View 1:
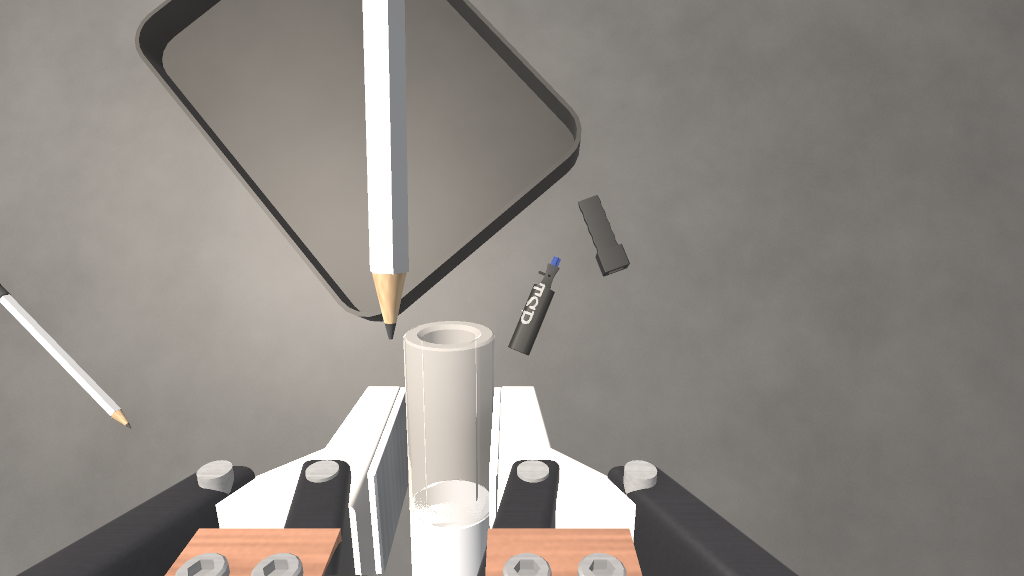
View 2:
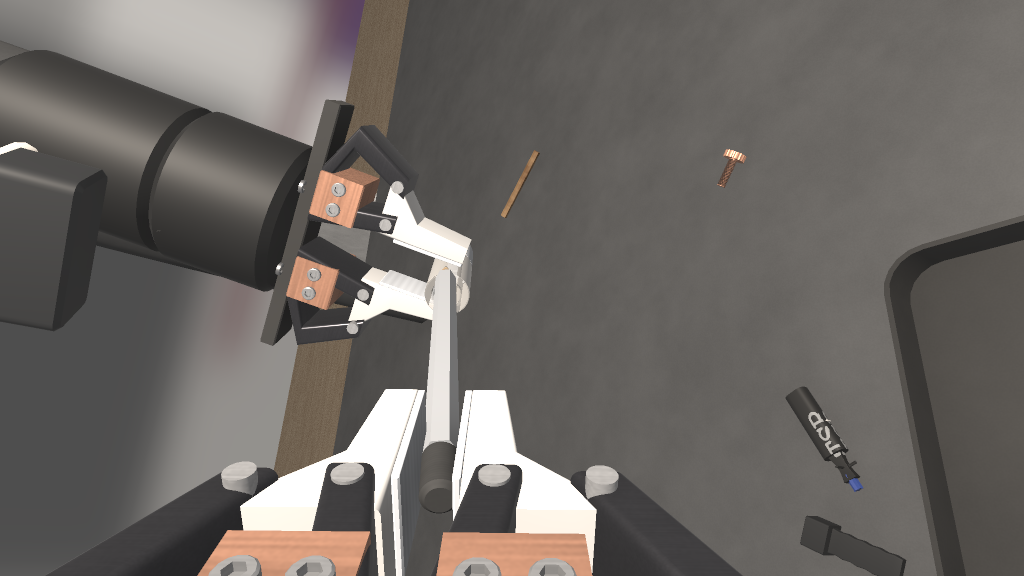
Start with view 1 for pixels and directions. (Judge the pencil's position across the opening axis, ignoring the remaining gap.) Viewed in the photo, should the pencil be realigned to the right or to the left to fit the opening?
Right
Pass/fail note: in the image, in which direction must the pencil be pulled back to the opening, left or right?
Right
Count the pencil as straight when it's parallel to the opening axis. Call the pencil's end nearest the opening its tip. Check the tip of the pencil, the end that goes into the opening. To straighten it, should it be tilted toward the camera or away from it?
Away from it
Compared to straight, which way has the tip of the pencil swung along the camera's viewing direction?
Toward the camera
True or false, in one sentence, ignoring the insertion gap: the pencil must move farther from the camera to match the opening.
True, it must move farther from the camera.
